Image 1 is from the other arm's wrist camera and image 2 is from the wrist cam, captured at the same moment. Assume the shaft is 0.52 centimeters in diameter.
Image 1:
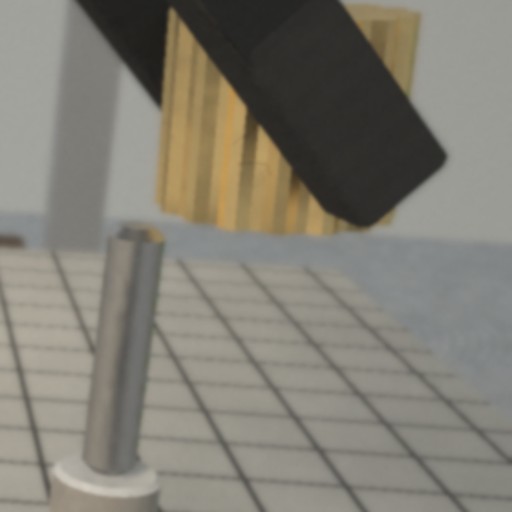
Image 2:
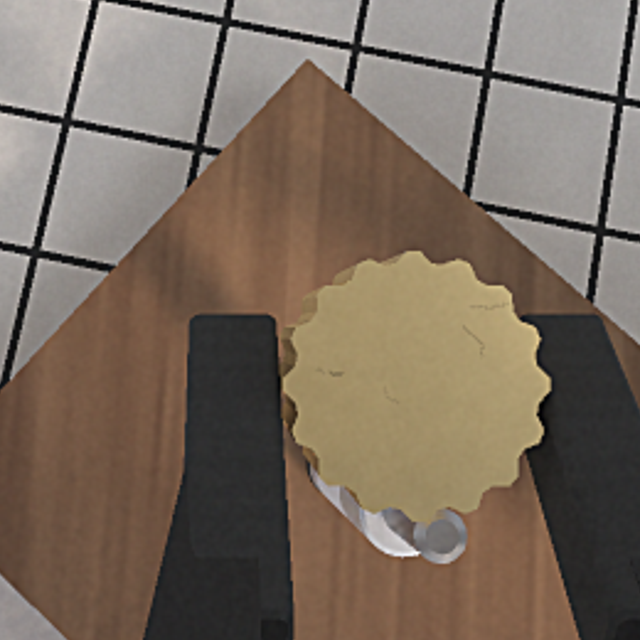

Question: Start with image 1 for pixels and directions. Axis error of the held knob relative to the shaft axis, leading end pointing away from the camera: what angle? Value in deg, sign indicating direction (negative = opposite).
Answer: 1

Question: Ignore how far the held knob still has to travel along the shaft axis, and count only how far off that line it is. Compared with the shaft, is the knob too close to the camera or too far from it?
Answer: Too far

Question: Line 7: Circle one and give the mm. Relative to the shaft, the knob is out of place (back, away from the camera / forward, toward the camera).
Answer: Back, away from the camera, 11 mm

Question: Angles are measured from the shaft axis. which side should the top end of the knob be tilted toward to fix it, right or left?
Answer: right
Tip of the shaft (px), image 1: (138,225)
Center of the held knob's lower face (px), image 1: (272,208)
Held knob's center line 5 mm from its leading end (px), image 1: (277,157)
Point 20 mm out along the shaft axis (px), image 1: (165,4)
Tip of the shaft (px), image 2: (442,536)
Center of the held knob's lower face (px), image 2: (384,375)
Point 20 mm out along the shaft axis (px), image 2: (488,567)
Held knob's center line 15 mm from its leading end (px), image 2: (409,382)
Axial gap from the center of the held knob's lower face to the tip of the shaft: 0.1 cm
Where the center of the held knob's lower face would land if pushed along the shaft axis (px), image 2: (383,375)
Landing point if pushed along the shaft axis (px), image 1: (271,216)

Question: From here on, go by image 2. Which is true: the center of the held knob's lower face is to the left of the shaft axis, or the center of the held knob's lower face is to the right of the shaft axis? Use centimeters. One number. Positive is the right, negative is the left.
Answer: -0.5

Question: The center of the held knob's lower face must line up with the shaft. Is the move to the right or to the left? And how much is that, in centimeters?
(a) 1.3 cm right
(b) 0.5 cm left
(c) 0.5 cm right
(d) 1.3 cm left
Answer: c

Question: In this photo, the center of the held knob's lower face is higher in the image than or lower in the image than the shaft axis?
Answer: Higher
